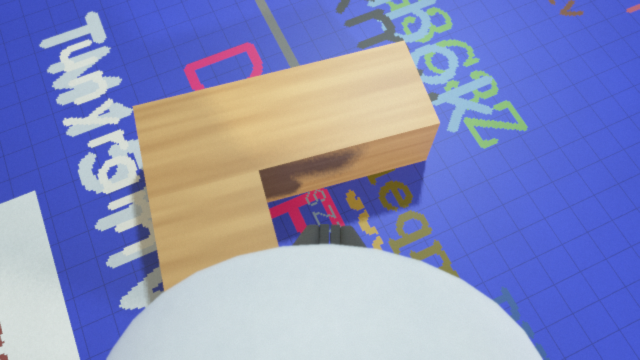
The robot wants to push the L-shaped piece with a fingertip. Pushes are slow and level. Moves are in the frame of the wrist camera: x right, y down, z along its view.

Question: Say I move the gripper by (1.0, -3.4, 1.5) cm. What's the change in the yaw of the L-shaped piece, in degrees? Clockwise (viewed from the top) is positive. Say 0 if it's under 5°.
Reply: -19
